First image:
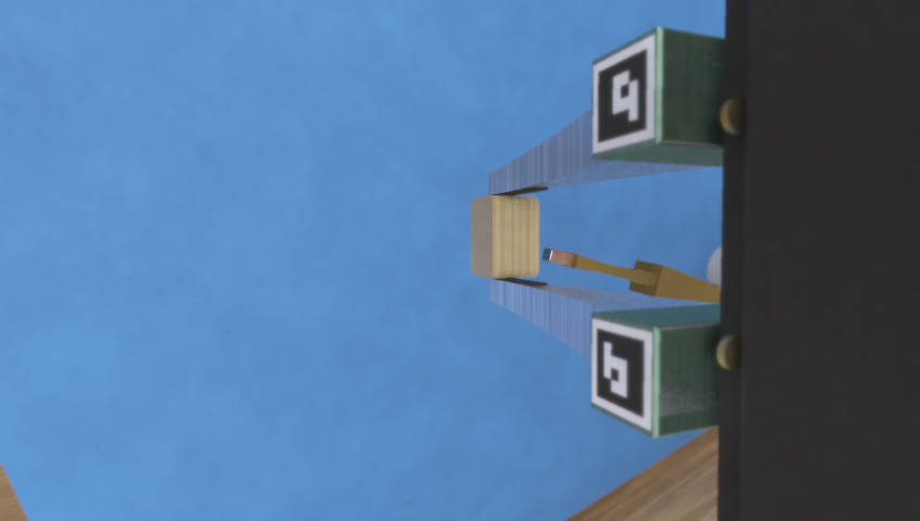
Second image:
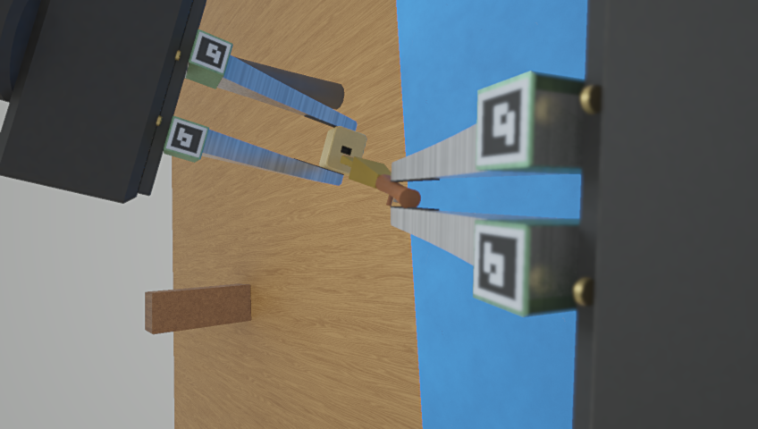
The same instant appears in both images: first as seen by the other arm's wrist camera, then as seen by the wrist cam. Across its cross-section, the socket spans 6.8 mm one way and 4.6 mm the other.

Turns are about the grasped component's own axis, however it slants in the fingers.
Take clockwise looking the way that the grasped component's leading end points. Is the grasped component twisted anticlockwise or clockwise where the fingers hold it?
clockwise

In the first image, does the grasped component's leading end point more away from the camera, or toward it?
toward
